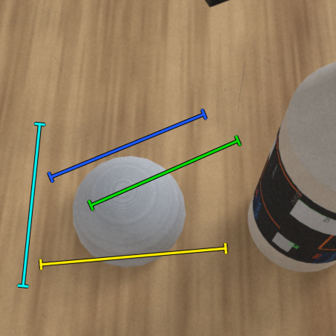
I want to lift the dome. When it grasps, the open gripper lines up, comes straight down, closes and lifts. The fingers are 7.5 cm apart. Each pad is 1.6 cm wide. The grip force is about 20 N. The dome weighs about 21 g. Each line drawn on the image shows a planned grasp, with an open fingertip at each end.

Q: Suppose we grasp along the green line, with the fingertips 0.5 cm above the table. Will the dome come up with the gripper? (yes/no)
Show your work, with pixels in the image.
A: Open fingertips: (90, 205) and (238, 140)
Way in: a finger hits the dome at (90, 207).
Answer: no
